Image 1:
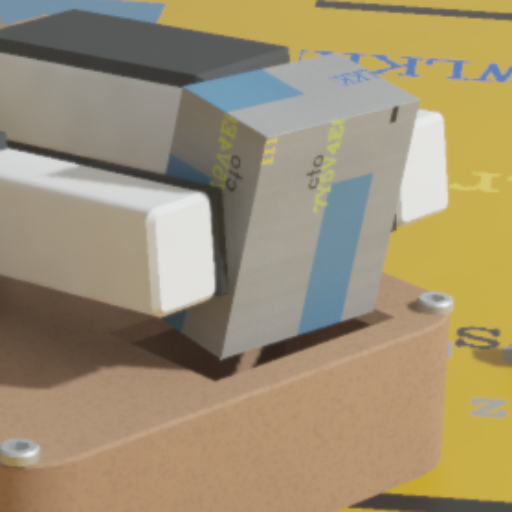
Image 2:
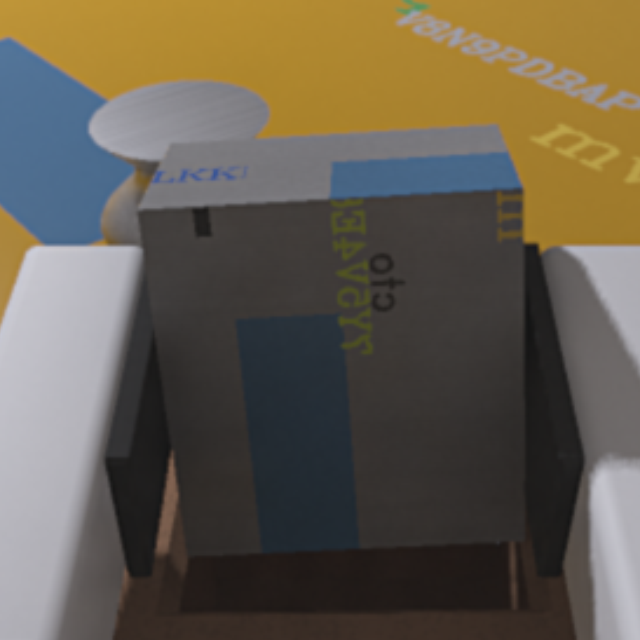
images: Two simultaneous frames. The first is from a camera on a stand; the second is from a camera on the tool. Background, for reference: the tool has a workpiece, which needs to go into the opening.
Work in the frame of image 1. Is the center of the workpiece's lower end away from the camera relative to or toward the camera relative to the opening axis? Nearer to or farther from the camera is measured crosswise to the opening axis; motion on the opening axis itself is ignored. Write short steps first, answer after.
Image 1: leading end at (258, 308), opening at (253, 325)
Image 2: leading end at (355, 492), opening at (353, 521)
Let g be the gap along the axis, d the offset away from image 1's camera, and s the offset to the right in image 1
s ≈ 0.6 mm
In image 1 it looks 2.8 mm out along the axis: 0.92 g + 0.39 d = 2.8
In image 2 it looks 3.1 mm out along the axis: 0.68 g - 0.5 d + 0.53 s = 3.1
Solving: g = 3.4 mm, d = -0.9 mm
Final answer: Toward
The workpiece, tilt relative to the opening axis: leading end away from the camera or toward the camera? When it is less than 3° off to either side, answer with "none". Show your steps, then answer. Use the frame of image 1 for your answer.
If it were straight, the workpiece would be seen about 68° from end-on
It's seen about 63° from end-on
Its tail end leans 68 - 63 = 5° toward the camera, so its leading end points away from the camera
Final answer: Away
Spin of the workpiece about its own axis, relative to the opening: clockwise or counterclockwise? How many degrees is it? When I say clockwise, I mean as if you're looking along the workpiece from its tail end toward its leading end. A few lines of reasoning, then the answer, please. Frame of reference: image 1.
Across its leading end, its midline runs from (217, 282) to (299, 334)
Matched to the opening, that would run from (218, 282) to (298, 335)
So it's rolled about 1° counterclockwise
Final answer: Counterclockwise, 1°
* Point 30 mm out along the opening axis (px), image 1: (261, 154)
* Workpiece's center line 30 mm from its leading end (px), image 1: (292, 145)
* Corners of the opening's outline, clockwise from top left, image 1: (125, 333), (288, 279), (378, 316), (215, 374)
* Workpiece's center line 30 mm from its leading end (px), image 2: (337, 250)
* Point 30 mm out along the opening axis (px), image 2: (346, 307)
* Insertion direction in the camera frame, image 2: [0.03, 0.86, 0.52]
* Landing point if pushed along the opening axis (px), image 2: (355, 513)
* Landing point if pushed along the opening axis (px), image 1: (257, 327)
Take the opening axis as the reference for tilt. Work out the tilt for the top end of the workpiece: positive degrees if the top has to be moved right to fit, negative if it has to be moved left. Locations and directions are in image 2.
+2°
